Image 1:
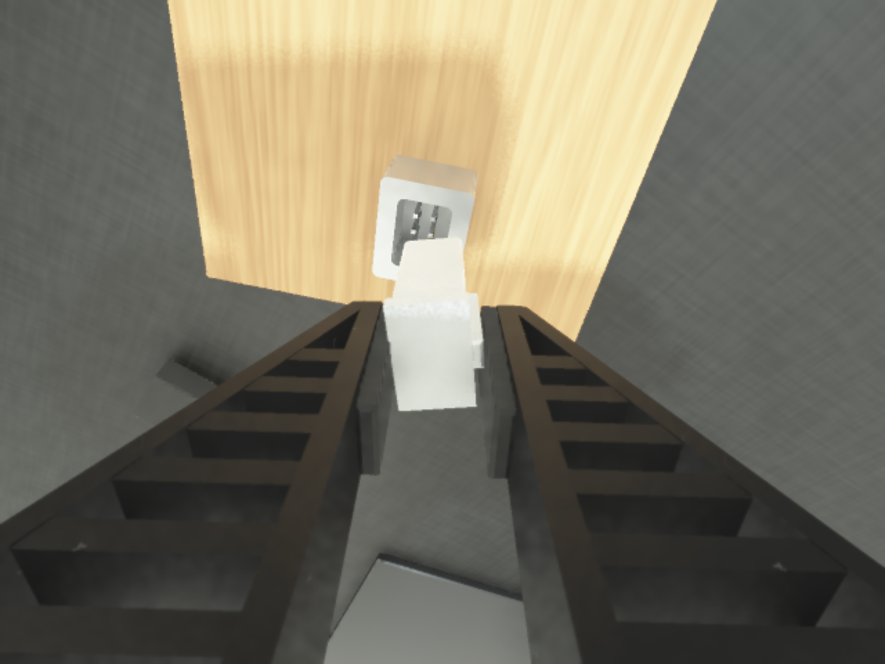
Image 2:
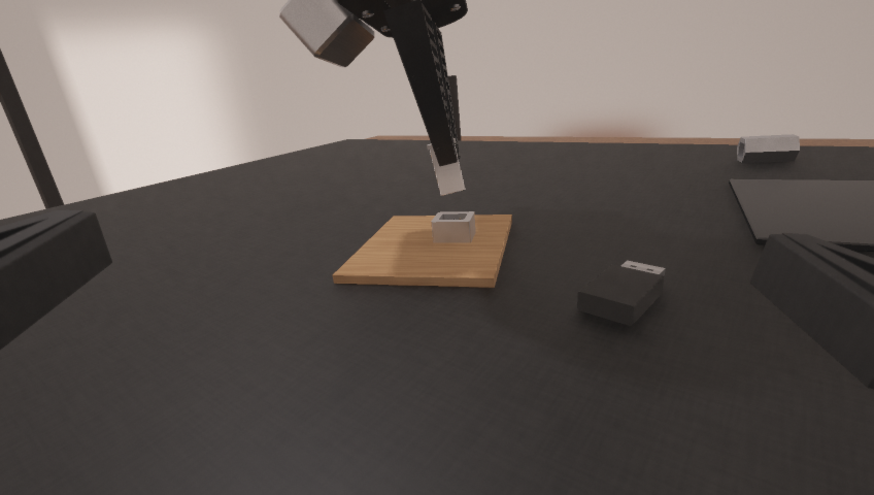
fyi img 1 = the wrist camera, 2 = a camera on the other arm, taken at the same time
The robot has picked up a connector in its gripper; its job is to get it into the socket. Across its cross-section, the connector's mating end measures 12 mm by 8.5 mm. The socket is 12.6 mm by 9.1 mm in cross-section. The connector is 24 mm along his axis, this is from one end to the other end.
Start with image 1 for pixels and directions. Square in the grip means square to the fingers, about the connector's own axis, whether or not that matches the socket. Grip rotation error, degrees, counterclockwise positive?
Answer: +6°

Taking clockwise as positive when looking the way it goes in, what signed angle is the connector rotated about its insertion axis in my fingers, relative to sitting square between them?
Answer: -6°

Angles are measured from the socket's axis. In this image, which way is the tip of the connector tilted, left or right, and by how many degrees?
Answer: Left, 3 degrees

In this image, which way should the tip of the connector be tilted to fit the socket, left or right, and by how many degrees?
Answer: Right, 3 degrees

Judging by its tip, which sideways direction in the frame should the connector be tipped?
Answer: Right

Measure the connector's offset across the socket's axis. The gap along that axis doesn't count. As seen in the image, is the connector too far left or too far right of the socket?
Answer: Too far right

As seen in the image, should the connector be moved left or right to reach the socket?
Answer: Left

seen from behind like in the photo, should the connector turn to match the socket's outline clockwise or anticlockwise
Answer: clockwise

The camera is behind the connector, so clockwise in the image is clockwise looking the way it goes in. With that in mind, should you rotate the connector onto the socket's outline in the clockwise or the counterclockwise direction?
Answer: Rotate it in the clockwise direction.

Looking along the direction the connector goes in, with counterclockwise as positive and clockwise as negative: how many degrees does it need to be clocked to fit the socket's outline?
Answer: -14°

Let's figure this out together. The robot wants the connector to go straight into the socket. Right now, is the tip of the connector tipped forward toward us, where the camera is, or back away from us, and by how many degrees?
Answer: Back away from us, 10 degrees.

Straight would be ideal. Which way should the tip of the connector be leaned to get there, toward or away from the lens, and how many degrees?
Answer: Toward the lens, 10°
